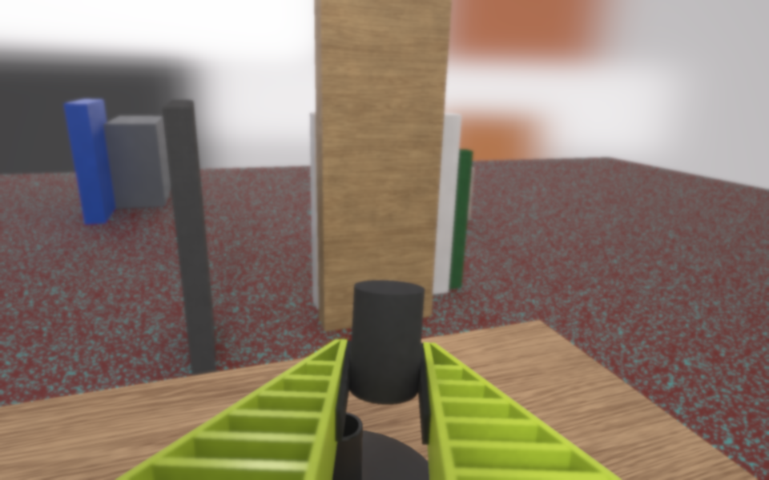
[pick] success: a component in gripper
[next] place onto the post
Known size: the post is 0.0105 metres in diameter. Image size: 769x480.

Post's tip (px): [341, 425]
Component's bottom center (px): [383, 389]
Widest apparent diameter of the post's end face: 42 px
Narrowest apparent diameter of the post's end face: 28 px
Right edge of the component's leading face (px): [417, 391]
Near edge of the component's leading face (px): [385, 405]
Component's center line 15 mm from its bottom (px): [387, 327]
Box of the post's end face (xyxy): [320, 411, 362, 440]
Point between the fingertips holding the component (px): [384, 354]
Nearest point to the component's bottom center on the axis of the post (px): [341, 381]
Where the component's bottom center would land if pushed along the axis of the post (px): [381, 434]
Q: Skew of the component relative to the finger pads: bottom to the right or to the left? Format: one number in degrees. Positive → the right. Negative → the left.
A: -1.5
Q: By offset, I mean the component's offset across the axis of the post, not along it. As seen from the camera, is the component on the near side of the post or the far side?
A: near
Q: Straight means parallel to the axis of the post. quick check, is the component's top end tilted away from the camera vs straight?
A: yes
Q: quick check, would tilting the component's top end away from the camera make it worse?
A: yes
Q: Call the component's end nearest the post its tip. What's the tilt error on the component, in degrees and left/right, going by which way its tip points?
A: 2.1° left
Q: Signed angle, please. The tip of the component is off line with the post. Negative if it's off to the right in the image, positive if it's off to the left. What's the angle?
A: 2.1°
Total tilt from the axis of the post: 12.4°
